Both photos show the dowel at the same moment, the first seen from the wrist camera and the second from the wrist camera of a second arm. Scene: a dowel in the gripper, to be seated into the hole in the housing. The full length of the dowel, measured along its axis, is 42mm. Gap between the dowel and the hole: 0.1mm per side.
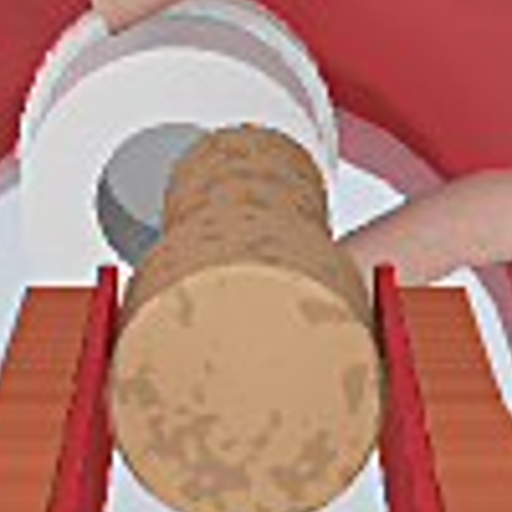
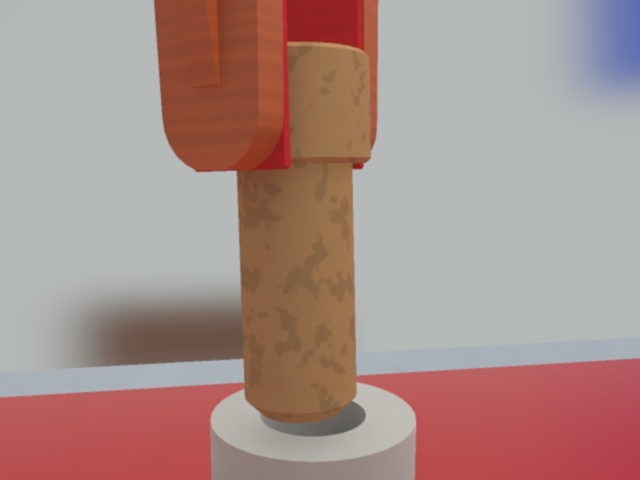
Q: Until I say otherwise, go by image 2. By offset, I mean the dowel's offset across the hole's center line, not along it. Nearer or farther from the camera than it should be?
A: nearer

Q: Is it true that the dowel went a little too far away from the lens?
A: No

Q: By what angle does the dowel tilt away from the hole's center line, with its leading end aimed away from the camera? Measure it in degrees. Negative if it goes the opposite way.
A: -2

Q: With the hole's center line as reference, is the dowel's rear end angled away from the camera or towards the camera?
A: Away

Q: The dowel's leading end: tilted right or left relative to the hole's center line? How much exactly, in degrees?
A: 1 deg right
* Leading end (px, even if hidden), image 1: [245, 196]
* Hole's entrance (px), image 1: [177, 201]
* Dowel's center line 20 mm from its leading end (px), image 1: [245, 281]
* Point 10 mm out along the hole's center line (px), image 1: [175, 236]
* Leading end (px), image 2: [301, 407]
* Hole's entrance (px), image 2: [313, 413]
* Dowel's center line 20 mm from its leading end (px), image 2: [296, 244]
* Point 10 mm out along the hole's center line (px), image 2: [313, 339]
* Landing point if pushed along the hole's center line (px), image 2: [301, 432]
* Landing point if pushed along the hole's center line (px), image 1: [244, 185]

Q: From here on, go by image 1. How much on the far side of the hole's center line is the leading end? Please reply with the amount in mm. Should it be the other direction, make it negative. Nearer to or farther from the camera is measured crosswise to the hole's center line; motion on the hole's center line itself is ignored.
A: -1.2

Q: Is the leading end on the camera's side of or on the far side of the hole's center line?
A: Camera's side
